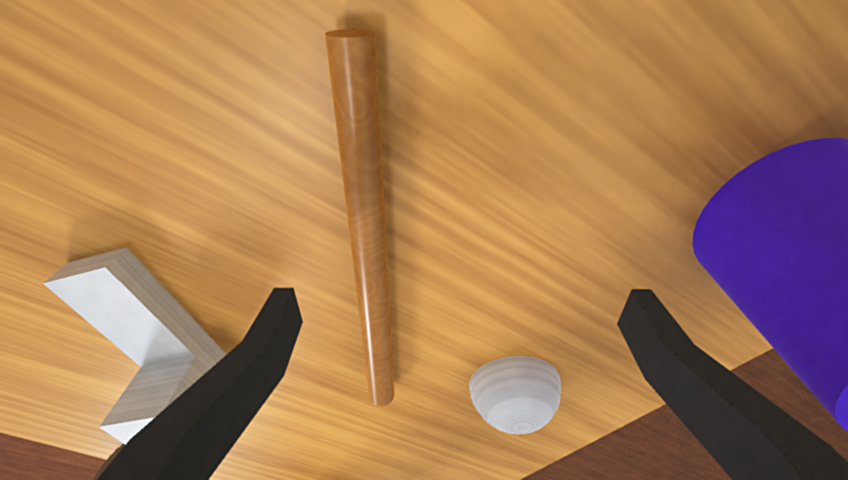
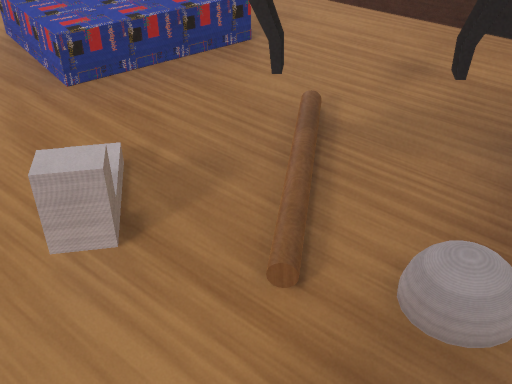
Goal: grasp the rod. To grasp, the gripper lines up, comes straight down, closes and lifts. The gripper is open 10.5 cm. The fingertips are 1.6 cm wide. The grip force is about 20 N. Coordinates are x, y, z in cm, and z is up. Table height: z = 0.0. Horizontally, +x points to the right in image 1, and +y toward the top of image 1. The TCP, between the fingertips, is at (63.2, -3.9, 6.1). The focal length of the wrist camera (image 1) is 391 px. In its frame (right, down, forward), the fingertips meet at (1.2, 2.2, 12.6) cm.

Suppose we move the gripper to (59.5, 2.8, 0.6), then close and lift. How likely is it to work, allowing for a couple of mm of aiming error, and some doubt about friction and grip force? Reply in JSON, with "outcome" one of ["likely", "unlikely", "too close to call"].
{"outcome": "likely"}

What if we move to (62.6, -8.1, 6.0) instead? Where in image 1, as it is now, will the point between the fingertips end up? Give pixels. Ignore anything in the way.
(438, 380)

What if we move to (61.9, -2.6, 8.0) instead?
(420, 320)

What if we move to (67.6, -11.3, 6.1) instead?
(552, 427)

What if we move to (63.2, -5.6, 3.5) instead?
(453, 287)
